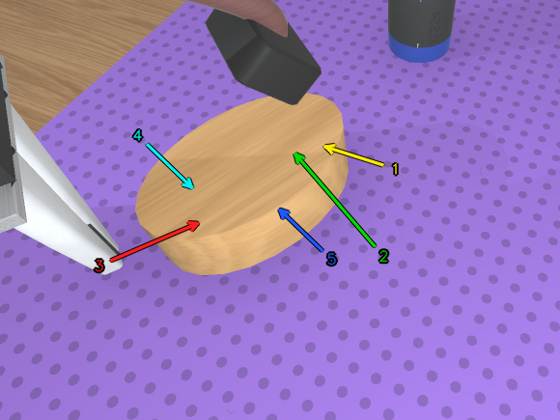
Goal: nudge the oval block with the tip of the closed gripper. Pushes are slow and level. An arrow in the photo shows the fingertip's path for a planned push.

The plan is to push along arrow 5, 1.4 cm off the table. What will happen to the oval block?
It slides along with almost no turn.
